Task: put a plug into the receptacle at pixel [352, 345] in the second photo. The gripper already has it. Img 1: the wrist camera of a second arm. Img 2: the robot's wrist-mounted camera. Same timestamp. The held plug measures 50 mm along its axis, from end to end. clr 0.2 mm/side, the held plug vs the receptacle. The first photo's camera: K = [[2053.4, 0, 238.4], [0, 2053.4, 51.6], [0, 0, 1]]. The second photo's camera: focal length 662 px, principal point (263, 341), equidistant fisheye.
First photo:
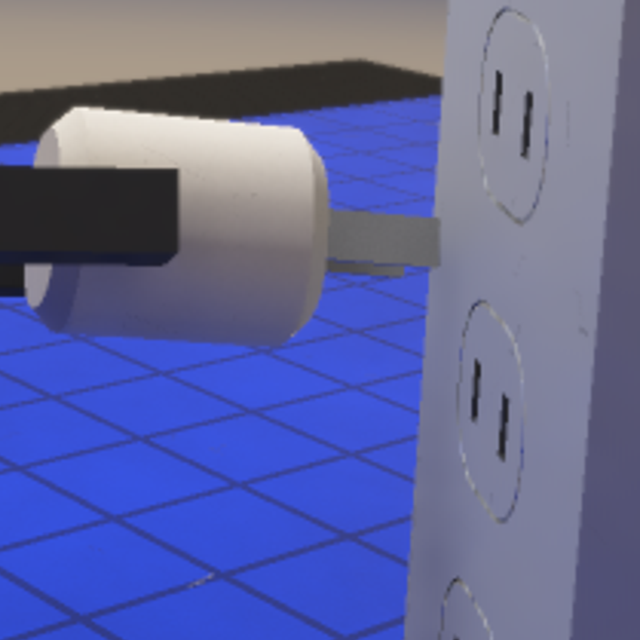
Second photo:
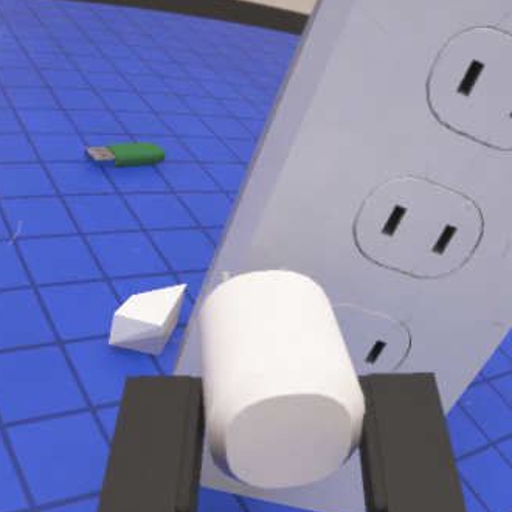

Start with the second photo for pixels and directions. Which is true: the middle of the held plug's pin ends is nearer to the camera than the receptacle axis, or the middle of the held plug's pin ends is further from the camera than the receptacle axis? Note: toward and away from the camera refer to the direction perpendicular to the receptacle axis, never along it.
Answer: nearer
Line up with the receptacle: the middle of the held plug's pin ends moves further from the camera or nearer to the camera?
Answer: further
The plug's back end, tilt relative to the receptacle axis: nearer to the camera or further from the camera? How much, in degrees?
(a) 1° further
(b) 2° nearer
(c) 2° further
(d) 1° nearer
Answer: b
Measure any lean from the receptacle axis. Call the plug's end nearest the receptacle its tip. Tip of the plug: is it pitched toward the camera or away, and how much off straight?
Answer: Away, 2°
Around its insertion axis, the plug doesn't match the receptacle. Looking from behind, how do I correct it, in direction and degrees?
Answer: Clockwise by 22°
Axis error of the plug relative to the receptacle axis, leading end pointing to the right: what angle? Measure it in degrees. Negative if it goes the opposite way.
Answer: -8
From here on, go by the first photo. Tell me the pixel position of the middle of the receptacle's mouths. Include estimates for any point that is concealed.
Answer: (489, 409)
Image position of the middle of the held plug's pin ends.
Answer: (420, 249)
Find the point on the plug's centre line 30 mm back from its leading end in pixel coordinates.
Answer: (197, 230)
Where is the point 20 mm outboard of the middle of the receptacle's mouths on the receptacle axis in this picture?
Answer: (320, 408)
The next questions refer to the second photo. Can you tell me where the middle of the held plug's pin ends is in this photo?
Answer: (254, 280)
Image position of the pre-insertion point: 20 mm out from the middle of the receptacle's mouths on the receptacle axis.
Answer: (360, 404)
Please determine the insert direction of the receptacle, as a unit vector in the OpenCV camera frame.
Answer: [0.01, -0.65, 0.76]
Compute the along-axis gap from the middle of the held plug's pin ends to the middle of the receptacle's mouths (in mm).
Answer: 2.3 mm
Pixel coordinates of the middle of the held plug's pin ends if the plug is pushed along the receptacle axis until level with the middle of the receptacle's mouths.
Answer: (254, 274)
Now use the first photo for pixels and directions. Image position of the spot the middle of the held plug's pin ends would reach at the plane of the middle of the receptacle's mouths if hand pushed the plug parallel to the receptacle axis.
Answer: (437, 249)
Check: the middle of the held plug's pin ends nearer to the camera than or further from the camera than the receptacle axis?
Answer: further
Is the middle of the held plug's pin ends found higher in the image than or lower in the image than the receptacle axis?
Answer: higher
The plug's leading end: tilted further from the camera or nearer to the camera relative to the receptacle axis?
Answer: further
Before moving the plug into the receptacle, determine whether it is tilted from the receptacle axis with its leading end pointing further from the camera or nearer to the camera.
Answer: further
